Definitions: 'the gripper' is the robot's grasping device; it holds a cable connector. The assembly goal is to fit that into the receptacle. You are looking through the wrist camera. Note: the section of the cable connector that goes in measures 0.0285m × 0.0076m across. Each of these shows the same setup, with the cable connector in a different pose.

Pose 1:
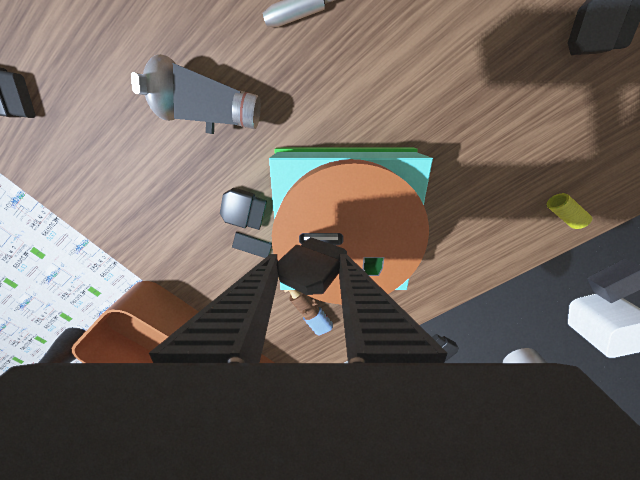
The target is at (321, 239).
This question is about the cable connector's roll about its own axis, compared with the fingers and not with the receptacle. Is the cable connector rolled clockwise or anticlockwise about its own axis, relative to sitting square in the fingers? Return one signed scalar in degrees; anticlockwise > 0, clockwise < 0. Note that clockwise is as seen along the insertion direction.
4
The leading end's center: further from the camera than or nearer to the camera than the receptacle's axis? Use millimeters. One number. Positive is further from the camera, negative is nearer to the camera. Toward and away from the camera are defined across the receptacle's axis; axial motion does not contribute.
0.5
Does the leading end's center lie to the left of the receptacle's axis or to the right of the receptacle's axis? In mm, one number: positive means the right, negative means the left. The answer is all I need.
3.8
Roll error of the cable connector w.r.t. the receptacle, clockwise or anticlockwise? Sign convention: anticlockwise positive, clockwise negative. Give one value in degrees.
0
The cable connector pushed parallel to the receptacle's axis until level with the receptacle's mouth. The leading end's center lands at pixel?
(326, 239)

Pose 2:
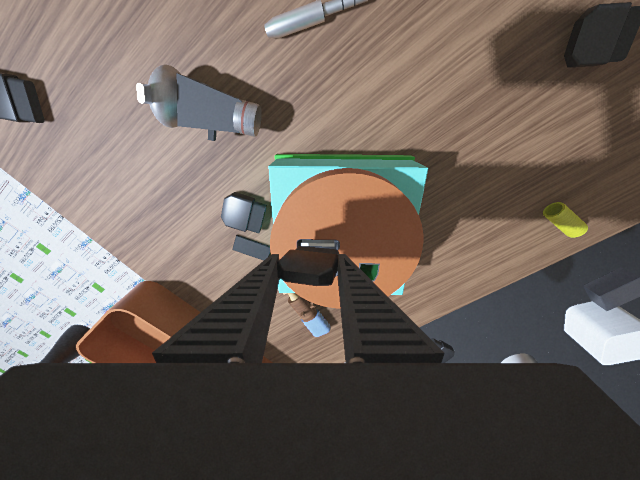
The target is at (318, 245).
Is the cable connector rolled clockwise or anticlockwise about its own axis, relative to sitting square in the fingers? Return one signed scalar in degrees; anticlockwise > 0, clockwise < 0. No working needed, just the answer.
-1
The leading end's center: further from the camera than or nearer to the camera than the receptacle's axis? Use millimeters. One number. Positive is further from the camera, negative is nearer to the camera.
0.3
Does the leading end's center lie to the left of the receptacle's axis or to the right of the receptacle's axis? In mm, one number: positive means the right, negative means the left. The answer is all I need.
0.1
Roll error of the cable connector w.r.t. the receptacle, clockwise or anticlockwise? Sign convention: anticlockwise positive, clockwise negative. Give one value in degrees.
1
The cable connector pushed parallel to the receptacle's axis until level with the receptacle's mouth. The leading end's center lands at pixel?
(318, 245)

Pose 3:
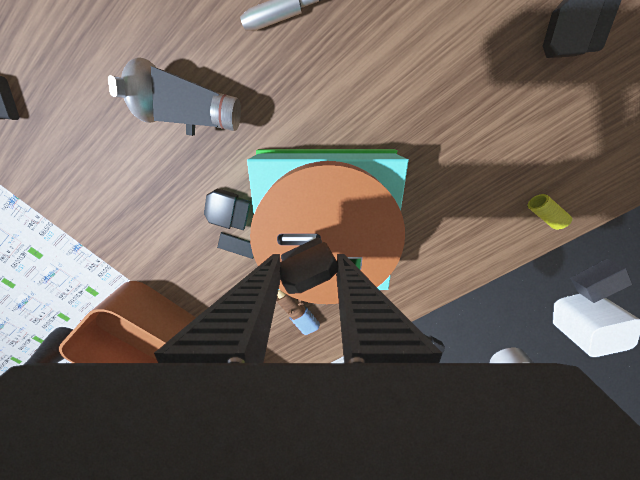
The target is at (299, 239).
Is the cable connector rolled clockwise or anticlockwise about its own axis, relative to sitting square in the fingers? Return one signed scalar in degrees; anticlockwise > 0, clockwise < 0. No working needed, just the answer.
21
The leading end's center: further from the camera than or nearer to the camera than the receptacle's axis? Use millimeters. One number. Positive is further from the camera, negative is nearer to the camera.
2.4
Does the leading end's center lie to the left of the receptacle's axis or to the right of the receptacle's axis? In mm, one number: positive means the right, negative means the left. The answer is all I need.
2.9
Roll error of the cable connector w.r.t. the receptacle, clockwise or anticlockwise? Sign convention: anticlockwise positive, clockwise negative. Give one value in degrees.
21
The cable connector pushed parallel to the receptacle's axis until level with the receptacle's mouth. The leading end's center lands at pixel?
(302, 243)

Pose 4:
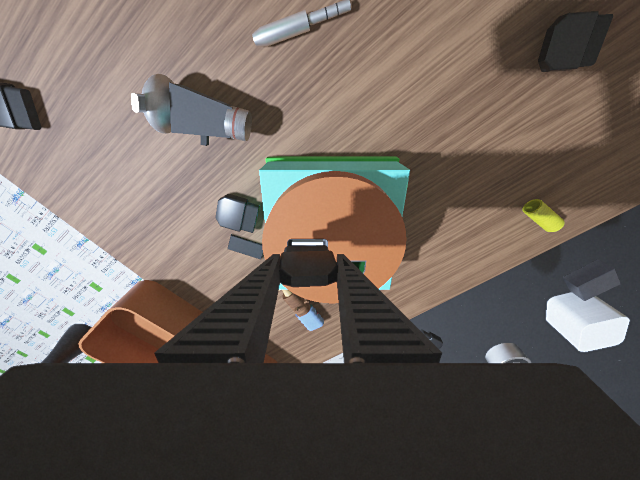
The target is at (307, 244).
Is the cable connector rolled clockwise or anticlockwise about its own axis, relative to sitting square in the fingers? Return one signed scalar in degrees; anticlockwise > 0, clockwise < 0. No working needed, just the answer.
-1
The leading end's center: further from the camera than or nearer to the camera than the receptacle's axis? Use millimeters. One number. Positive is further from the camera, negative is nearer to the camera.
-5.5
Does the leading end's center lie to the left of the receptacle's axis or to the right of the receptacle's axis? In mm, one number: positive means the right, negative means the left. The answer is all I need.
-0.5
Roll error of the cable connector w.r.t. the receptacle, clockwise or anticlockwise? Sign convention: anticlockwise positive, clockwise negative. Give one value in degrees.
-1
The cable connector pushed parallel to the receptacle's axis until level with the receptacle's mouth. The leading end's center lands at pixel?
(307, 237)

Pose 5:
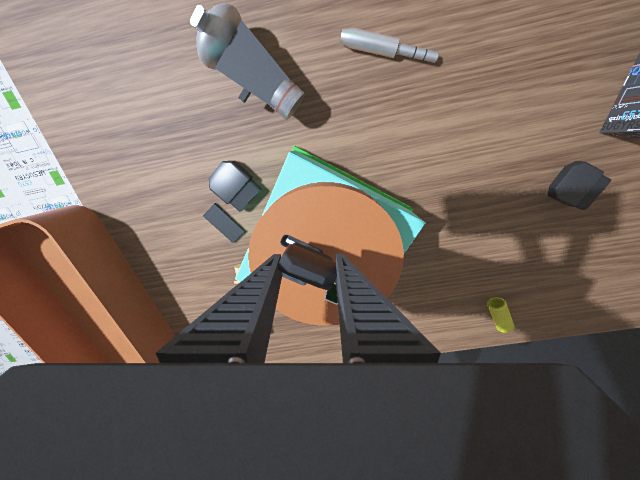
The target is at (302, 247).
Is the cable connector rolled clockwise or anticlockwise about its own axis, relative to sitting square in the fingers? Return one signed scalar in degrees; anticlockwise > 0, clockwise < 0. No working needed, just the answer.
-23
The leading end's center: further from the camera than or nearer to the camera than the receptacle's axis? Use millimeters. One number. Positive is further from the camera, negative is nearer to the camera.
2.1
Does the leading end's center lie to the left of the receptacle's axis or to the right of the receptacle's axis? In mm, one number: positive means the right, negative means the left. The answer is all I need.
6.8
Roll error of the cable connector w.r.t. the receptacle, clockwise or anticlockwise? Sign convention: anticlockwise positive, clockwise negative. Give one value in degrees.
4
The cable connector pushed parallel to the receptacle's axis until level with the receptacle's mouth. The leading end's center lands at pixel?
(311, 252)

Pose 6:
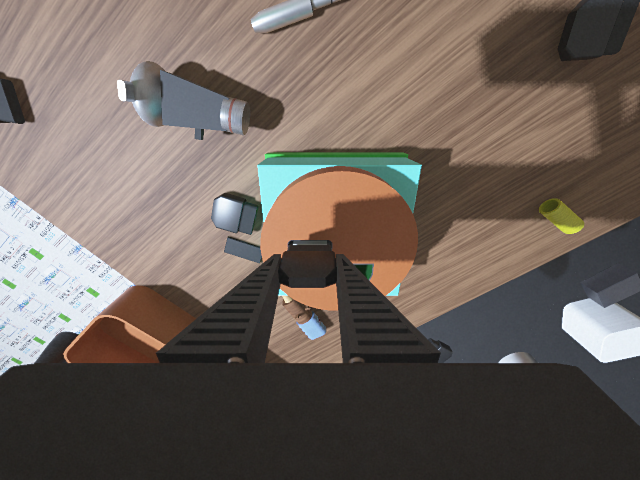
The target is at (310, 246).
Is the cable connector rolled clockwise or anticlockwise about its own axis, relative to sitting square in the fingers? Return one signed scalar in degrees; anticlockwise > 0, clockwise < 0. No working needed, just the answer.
0
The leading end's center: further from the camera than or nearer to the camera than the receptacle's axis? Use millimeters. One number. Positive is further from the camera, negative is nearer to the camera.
0.0
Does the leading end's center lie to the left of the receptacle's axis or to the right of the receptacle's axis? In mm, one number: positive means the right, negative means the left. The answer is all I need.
0.0
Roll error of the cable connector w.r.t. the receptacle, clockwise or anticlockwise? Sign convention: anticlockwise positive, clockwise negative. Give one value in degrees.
0
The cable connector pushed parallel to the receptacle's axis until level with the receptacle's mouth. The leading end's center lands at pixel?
(310, 246)

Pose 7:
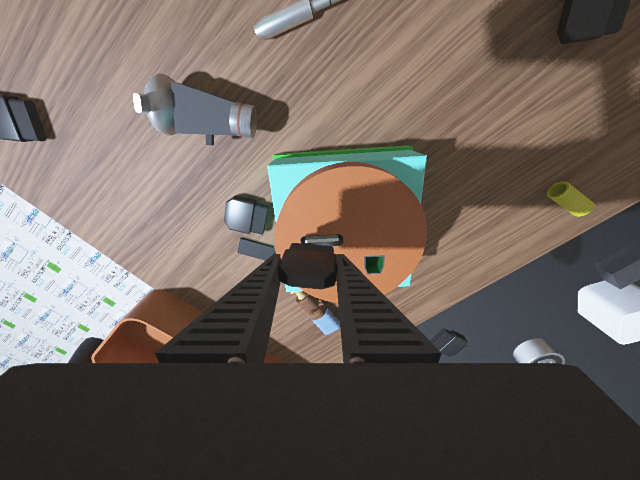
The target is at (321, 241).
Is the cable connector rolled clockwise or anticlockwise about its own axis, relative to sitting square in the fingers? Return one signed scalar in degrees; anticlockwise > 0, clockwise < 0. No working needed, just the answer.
-4
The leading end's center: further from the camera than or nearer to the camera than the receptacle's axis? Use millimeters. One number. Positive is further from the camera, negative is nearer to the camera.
0.7
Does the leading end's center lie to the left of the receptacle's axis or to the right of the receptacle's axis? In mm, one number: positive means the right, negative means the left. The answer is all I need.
-6.6
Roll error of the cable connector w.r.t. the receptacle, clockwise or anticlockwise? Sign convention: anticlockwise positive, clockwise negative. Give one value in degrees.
-7
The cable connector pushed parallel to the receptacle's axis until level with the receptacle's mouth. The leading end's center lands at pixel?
(312, 241)

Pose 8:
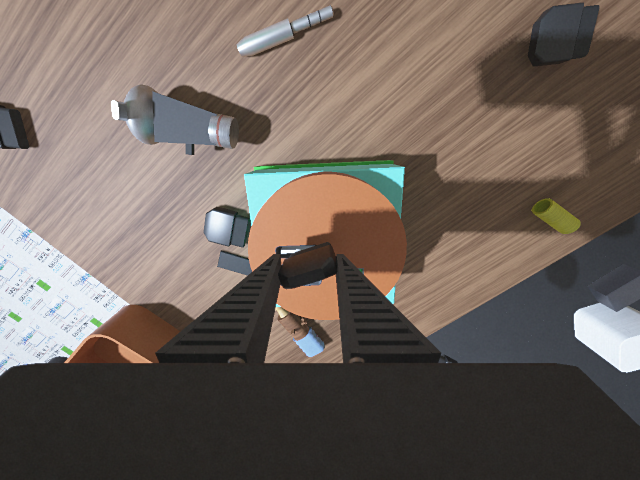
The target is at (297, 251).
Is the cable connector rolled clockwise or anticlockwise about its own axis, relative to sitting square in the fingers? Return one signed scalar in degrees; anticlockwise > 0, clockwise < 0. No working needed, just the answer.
19
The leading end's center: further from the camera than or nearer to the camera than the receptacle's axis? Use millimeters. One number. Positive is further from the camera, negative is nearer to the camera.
-1.7
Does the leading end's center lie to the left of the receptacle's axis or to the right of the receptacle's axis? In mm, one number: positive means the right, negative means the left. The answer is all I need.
8.8
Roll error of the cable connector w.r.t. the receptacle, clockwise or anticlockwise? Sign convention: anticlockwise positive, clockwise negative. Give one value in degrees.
17
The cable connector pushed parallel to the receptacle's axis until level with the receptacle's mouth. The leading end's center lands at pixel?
(311, 251)
